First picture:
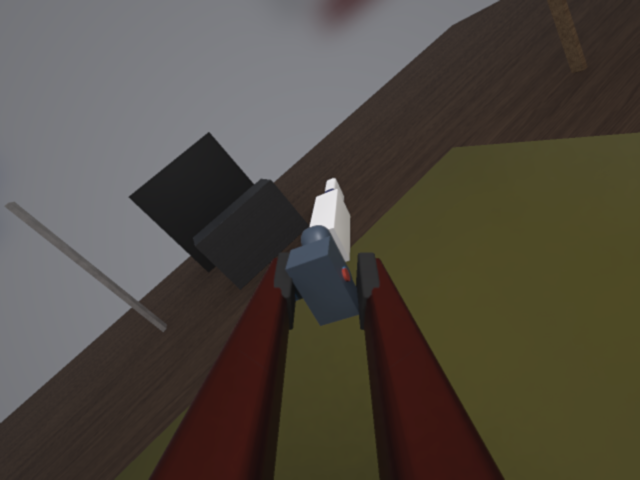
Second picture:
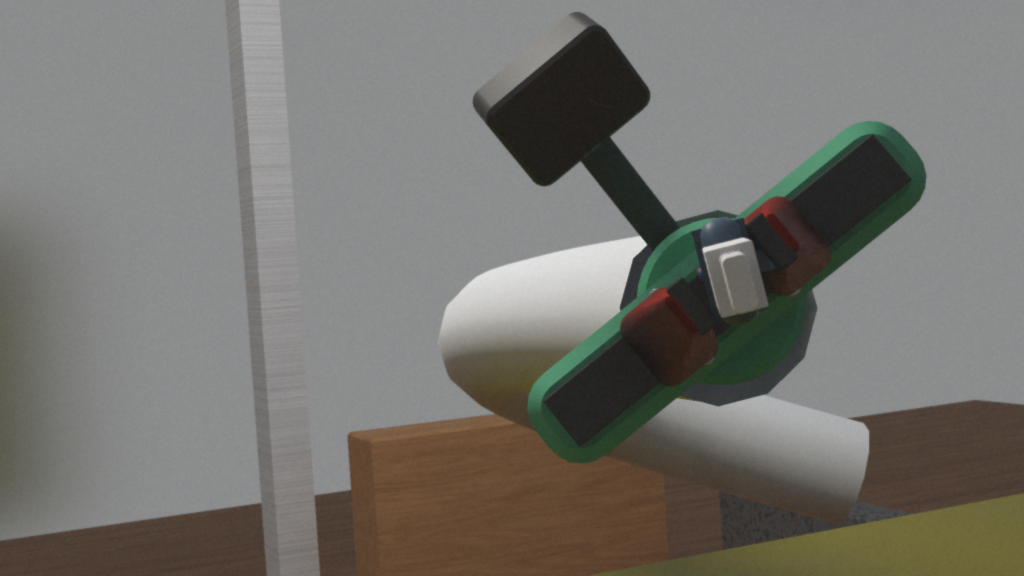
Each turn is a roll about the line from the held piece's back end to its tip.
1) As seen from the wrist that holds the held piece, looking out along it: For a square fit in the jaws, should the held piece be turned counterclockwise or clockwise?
Clockwise
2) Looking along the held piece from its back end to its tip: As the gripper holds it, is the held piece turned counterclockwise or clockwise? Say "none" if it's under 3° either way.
Counterclockwise
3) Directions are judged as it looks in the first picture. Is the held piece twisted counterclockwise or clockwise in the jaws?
Counterclockwise
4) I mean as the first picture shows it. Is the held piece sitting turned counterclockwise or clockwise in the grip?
Counterclockwise
